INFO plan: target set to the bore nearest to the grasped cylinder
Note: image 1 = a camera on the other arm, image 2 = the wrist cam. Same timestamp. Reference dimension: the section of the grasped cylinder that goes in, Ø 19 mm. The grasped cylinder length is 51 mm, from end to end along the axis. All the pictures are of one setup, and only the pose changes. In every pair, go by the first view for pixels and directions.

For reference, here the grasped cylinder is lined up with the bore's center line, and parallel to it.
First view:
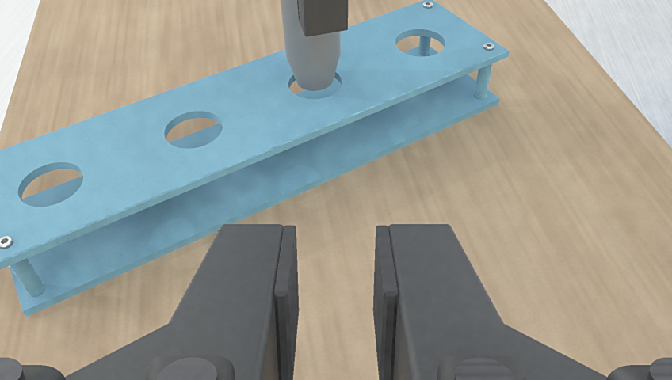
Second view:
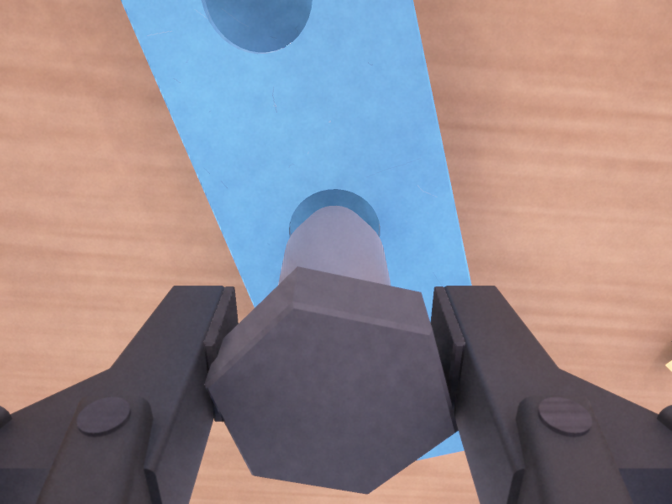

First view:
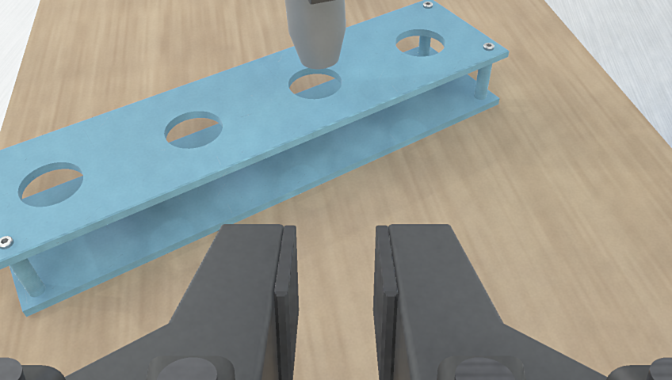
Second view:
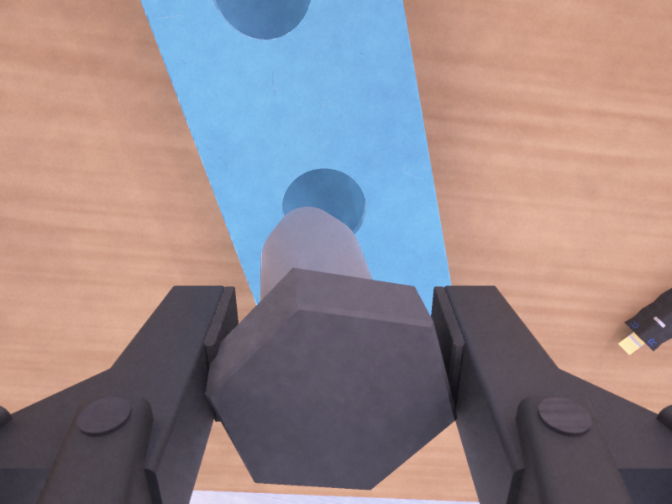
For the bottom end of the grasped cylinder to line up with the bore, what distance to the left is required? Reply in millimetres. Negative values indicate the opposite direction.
2.1

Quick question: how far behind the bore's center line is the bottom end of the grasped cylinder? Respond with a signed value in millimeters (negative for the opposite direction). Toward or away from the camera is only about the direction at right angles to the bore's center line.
-3.4

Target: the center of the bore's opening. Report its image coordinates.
[315, 82]

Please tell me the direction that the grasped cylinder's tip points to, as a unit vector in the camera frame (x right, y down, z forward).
[0.06, 0.75, 0.66]

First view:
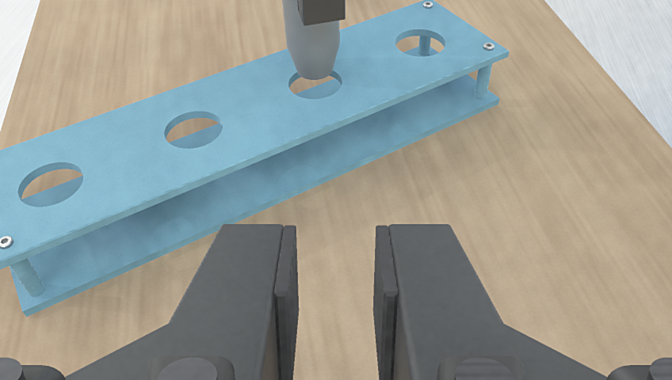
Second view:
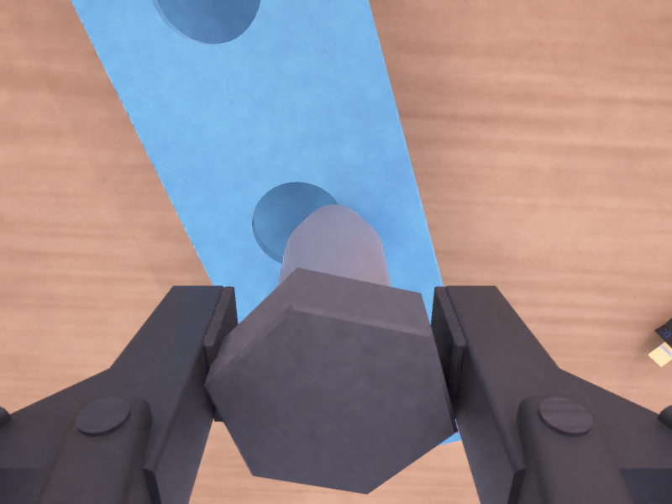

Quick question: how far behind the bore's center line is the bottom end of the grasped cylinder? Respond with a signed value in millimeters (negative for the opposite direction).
7.6

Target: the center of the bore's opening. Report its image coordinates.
[315, 82]

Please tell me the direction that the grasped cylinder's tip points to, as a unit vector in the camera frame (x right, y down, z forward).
[0.03, 0.70, 0.72]

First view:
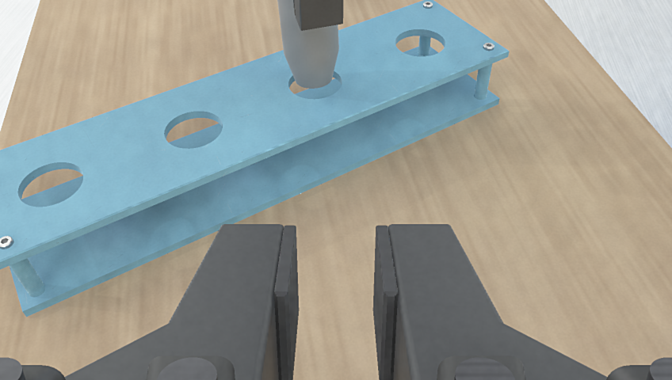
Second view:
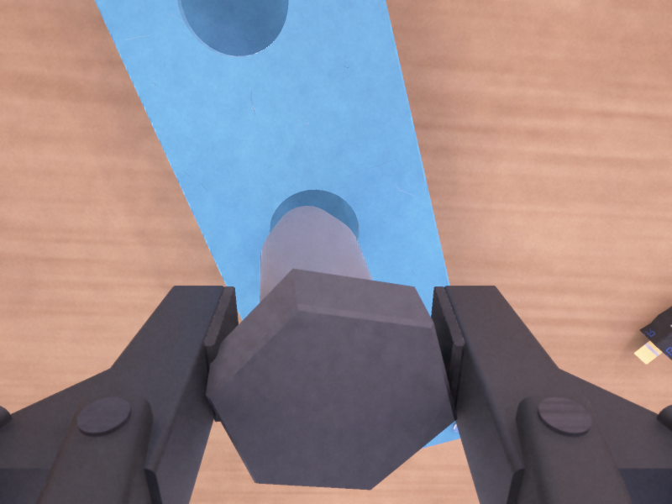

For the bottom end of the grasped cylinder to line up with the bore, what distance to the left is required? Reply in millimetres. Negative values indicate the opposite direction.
-0.4

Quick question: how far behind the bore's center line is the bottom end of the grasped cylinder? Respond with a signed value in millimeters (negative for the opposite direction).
-1.8

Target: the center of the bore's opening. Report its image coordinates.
[315, 82]

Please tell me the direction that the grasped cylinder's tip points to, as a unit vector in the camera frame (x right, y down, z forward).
[0.05, 0.74, 0.67]

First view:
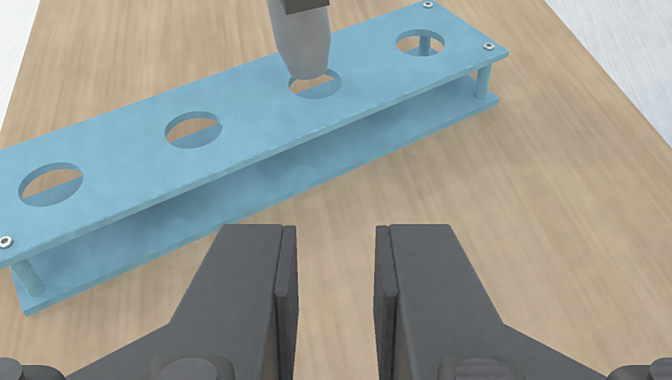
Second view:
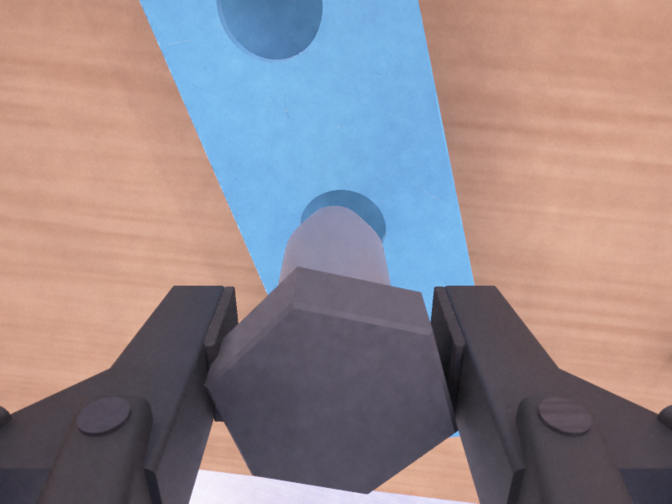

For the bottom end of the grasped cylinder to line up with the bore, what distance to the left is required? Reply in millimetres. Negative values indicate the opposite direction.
-2.0

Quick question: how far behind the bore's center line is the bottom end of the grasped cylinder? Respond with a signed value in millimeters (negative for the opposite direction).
-1.6

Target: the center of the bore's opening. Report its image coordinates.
[315, 82]

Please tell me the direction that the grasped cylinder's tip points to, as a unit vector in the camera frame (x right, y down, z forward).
[0.12, 0.74, 0.66]

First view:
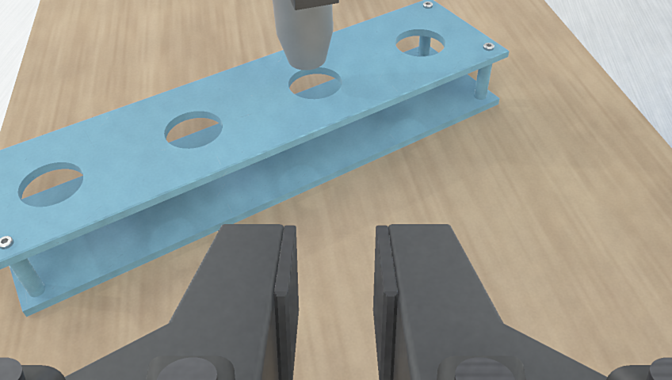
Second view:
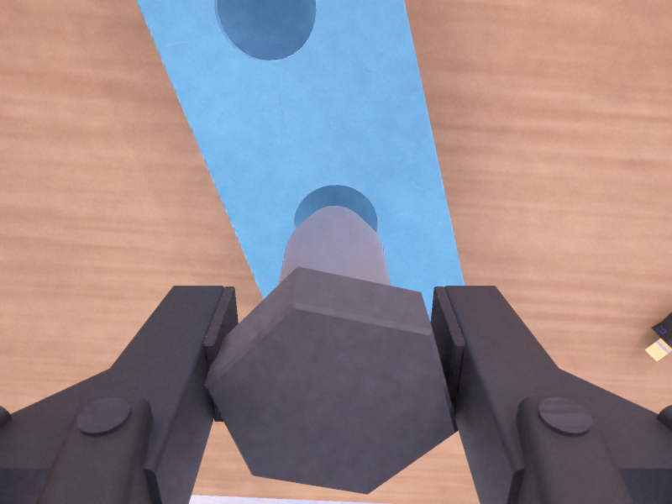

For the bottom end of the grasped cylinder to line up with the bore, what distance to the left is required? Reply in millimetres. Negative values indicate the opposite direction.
-2.2

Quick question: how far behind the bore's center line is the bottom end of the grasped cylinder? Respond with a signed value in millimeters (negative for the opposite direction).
-0.7

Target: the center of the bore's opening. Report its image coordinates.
[315, 82]

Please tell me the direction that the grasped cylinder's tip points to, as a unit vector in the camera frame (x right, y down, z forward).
[0.03, 0.69, 0.72]
